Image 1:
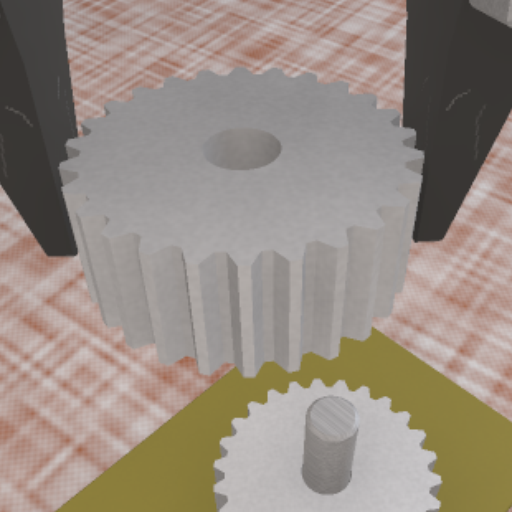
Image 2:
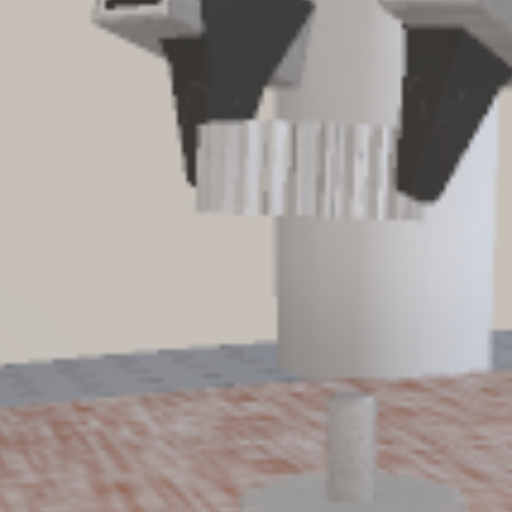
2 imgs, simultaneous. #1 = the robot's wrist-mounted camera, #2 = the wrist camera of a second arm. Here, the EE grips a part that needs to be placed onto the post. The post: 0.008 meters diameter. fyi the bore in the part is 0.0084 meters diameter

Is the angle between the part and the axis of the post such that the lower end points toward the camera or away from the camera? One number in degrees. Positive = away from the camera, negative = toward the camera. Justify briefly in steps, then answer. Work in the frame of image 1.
Lower end at (246, 256)
10 mm back along its center line: (243, 186)
If it were straight, that would be at (243, 191)
The difference has a component of 4.6 px away from the camera
At about 5.88 px/mm, that's 4.6 / 5.88 = 0.8 mm
Its back end leans asin(0.8 / 10) = 5° that way, so its lower end points toward the camera
Answer: -5
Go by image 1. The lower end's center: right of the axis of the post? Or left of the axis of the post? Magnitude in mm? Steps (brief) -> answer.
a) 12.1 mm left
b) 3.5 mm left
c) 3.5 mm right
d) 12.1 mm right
Lower end at (246, 256), post at (332, 415)
Gap along the axis ≈ 28.8 mm
Pushed straight on, it lands at (252, 391)
Its miss has a component of 80.6 px left
Scale that way ≈ 6.68 px/mm
Offset = 80.6 / 6.68 = 12.1 mm
Answer: a
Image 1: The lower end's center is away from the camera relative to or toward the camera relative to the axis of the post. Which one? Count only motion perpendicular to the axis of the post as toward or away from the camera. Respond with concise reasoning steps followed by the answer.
Image 1: lower end at (246, 256), post at (332, 415)
Image 2: lower end at (308, 216), post at (352, 395)
Let g be the gap along the axis, d the offset away from image 1's camera, and s the offset to the right in image 1
s ≈ -12.1 mm
In image 1 it looks 17.5 mm out along the axis: 0.54 g + 0.84 d + 0.09 s = 17.5
In image 2 it looks 30.2 mm out along the axis: 0.98 g + 0.15 d - 0.11 s = 30.2
Solving: g = 28.9 mm, d = 3.5 mm
Answer: Away
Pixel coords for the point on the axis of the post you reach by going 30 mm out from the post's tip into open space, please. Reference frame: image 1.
(348, 275)
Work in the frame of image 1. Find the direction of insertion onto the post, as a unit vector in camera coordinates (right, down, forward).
[0.01, 0.65, 0.76]
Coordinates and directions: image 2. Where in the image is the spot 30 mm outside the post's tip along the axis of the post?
(353, 212)
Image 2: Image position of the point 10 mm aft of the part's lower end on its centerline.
(312, 157)
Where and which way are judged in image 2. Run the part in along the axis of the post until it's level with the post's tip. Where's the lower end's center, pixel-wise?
(308, 384)
